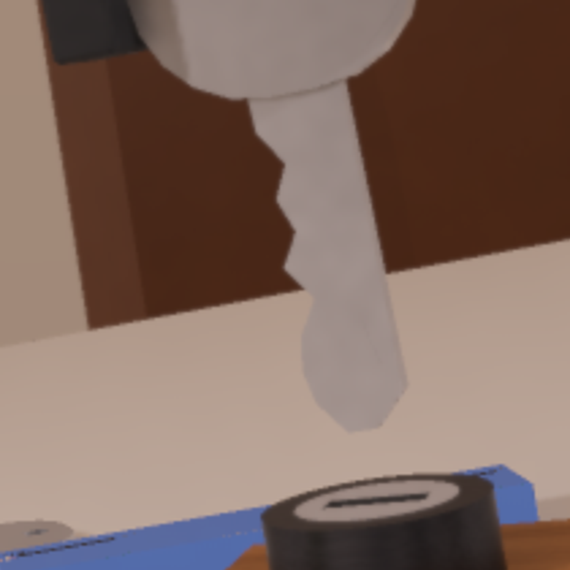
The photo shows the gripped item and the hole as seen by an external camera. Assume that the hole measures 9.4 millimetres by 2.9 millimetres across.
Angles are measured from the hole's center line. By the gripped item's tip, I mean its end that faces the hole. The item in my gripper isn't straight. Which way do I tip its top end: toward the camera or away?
Toward the camera.
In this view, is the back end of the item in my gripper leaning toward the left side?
Yes
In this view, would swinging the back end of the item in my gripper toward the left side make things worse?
Yes
